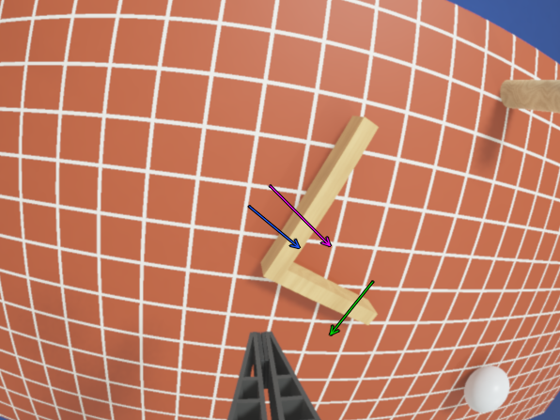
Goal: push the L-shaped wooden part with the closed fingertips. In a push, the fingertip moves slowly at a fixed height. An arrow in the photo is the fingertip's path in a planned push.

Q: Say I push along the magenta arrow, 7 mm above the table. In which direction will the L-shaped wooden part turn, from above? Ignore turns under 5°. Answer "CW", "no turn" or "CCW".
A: no turn
